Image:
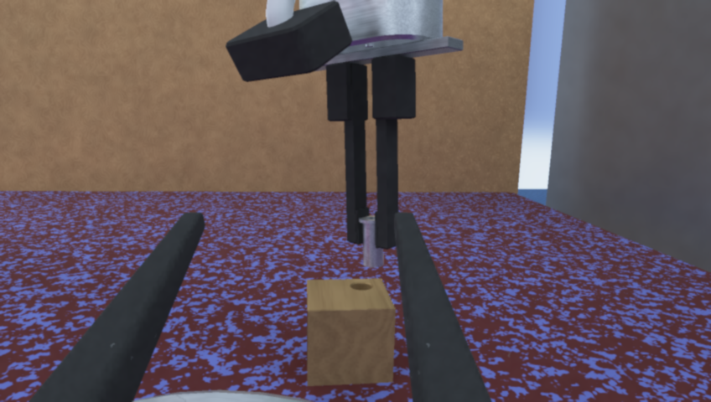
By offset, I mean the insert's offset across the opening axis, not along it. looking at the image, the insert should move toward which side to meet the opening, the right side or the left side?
the left side
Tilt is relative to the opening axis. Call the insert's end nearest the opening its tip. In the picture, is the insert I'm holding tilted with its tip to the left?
No
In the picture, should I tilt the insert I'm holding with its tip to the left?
Yes
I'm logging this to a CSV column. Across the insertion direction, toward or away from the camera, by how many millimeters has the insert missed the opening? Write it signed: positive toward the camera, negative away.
4.0
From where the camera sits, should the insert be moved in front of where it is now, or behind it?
behind
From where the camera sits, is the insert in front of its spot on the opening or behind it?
in front
